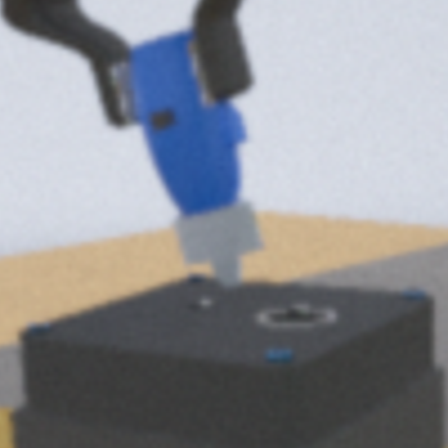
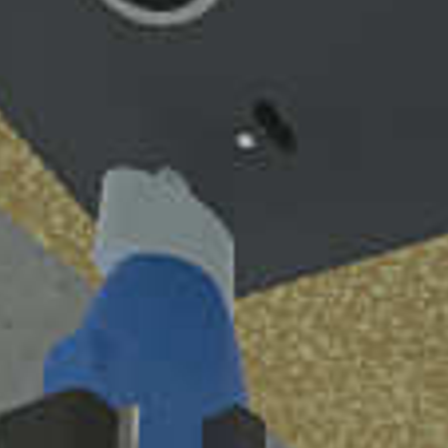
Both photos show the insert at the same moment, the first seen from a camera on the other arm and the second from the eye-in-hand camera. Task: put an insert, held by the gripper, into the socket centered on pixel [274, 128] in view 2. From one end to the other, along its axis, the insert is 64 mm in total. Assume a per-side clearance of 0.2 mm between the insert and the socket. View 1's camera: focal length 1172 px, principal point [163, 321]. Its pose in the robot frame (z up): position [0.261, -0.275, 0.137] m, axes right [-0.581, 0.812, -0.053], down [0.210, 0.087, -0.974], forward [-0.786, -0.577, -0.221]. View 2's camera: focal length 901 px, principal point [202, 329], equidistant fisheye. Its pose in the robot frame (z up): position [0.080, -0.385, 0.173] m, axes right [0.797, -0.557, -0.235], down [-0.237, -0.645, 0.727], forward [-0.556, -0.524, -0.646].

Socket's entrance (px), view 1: [196, 307]
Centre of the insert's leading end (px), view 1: [232, 285]
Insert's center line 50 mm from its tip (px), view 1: [178, 93]
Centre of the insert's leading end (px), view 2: [174, 175]
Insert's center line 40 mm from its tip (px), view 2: [157, 428]
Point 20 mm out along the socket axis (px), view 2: [244, 225]
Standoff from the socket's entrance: 2 mm
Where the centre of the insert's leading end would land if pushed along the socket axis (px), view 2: [178, 165]
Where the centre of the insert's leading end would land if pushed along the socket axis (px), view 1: [232, 294]
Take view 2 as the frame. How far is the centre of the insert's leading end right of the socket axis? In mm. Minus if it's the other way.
-11
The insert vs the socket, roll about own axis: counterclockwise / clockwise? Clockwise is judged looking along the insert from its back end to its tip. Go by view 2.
Counterclockwise
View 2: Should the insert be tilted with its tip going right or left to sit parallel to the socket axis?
Right
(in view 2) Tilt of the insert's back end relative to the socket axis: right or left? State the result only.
Right
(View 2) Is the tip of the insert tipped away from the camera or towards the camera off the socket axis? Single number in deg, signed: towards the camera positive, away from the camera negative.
2
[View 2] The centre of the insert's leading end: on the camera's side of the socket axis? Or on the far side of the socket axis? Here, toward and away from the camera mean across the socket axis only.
Far side
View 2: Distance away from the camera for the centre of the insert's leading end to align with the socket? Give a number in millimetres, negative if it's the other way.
-12
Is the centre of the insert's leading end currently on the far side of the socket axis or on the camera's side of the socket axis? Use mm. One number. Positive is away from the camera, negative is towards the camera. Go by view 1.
13
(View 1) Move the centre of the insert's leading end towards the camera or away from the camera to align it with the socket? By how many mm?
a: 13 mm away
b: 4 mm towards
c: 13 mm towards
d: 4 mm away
c
